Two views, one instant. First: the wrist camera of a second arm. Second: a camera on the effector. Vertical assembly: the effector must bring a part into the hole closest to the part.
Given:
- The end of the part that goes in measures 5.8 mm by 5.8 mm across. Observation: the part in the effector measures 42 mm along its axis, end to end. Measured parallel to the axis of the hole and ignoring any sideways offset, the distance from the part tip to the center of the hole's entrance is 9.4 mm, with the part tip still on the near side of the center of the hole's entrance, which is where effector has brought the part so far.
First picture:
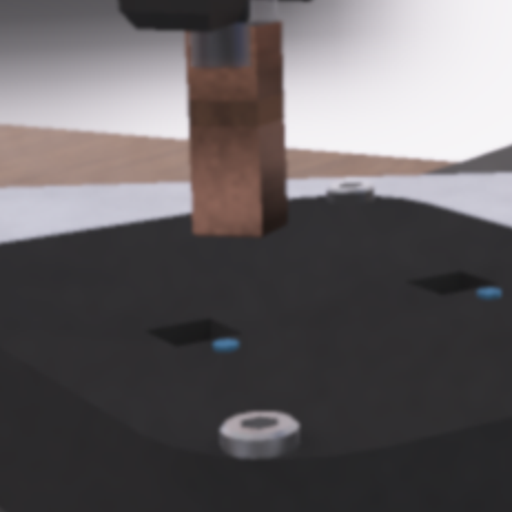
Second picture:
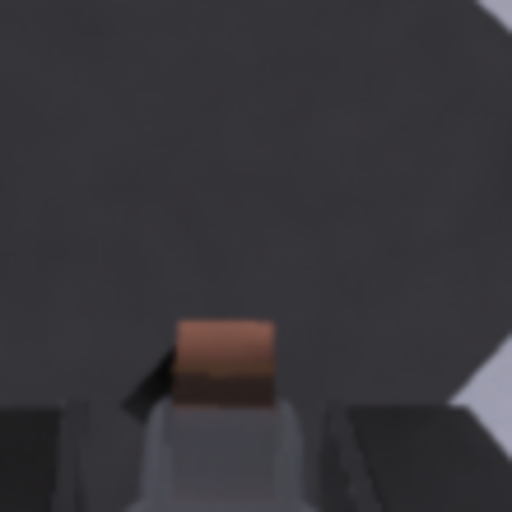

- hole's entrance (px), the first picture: (193, 332)
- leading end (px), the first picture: (241, 230)
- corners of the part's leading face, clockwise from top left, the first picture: (192, 235), (221, 222), (288, 225), (262, 238)
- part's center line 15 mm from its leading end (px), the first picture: (234, 39)
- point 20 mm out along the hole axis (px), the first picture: (178, 91)
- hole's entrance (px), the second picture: (181, 401)
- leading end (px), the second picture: (225, 364)
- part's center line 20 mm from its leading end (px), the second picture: (223, 479)
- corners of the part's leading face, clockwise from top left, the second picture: (179, 320), (271, 321), (269, 407), (179, 406)
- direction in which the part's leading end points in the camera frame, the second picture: [0.05, -0.20, 0.98]
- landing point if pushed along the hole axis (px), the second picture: (219, 321)
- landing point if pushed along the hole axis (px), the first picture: (247, 344)

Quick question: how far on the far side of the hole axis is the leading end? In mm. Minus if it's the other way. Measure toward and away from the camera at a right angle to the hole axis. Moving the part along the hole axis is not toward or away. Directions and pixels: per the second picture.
-5.6

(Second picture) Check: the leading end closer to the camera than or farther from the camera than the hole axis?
closer

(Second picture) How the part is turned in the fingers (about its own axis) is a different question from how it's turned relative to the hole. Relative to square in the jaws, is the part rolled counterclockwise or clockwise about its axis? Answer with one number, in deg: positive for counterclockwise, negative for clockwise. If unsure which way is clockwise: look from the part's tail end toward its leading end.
0

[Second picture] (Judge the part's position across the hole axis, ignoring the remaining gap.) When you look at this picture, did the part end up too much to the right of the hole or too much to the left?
right

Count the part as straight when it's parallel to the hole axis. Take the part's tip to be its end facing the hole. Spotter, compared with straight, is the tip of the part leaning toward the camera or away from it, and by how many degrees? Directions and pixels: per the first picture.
Toward the camera, 2°

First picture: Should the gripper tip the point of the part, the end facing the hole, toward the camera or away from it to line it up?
Away from it
